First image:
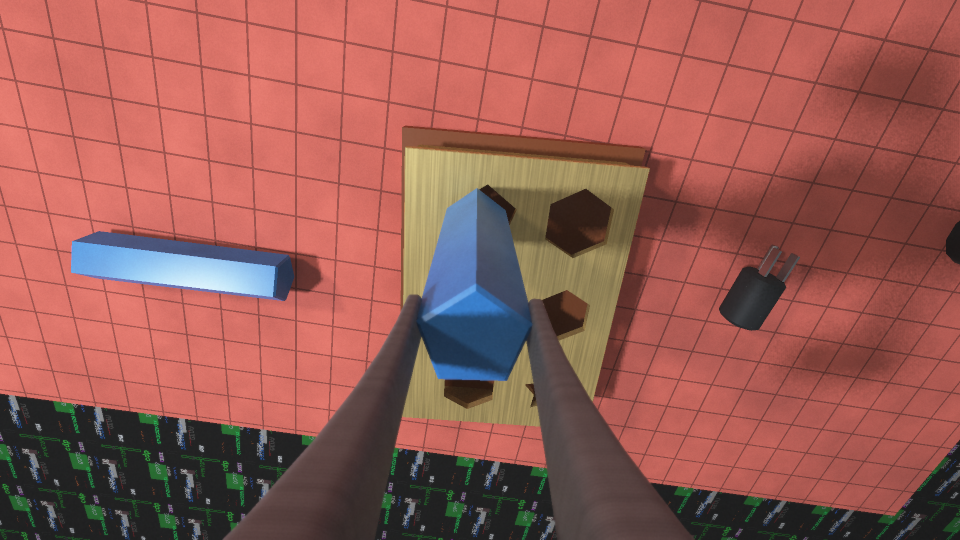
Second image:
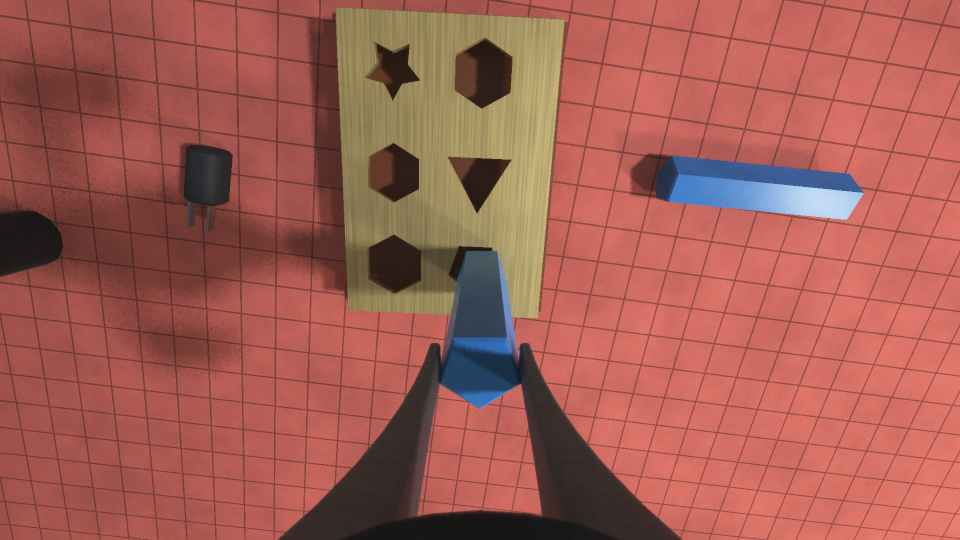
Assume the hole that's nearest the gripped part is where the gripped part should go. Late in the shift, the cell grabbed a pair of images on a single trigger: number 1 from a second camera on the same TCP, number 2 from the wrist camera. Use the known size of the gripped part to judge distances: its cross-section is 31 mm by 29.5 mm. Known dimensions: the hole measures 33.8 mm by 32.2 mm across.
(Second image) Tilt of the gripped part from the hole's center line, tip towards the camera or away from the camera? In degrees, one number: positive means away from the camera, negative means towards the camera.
-1

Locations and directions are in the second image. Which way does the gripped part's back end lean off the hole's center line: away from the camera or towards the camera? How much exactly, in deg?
Away, 1 degree

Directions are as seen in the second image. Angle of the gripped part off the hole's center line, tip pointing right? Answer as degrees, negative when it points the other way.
1

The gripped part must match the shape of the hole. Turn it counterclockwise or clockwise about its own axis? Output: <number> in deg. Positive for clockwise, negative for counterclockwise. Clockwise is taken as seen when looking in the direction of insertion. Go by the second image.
3

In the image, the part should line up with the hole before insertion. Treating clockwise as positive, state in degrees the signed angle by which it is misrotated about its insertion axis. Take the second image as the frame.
-3°

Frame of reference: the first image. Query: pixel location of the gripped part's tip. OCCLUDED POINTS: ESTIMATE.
(476, 217)

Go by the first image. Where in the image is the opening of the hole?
(484, 216)

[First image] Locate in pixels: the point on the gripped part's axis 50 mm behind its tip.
(475, 249)

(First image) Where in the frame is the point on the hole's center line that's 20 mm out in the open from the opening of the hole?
(484, 228)

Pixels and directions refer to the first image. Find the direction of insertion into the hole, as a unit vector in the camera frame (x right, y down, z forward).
[0.01, -0.40, 0.92]

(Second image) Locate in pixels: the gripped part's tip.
(481, 270)

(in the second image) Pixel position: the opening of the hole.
(474, 268)

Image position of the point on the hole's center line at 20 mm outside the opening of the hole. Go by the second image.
(474, 277)

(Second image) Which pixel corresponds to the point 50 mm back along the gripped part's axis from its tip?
(481, 298)

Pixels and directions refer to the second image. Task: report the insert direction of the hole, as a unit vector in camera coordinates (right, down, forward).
[0.00, -0.27, 0.96]

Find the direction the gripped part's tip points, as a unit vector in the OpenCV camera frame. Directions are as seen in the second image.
[0.01, -0.30, 0.96]

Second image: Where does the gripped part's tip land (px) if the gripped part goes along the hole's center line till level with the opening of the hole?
(481, 268)

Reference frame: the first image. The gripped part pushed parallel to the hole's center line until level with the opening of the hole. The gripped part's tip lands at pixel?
(476, 216)
